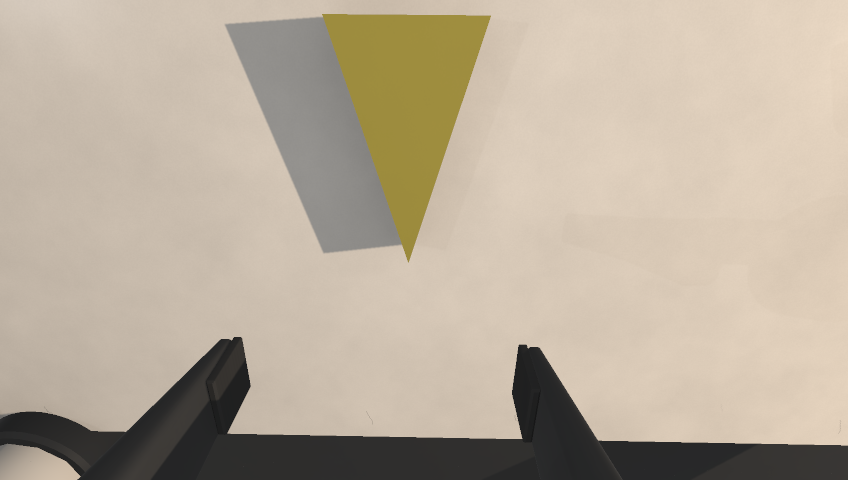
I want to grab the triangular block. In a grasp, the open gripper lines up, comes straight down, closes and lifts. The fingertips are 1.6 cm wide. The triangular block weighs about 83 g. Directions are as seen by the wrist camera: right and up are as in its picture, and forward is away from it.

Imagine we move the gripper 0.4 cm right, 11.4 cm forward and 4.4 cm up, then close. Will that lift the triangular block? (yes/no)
yes

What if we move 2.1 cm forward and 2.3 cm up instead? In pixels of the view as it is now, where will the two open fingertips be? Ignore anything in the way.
[274, 265] and [500, 271]

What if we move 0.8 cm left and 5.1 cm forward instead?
[281, 324] and [466, 328]

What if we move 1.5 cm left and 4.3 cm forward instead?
[252, 328] and [446, 333]

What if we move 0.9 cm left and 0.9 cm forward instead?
[228, 352] and [476, 359]
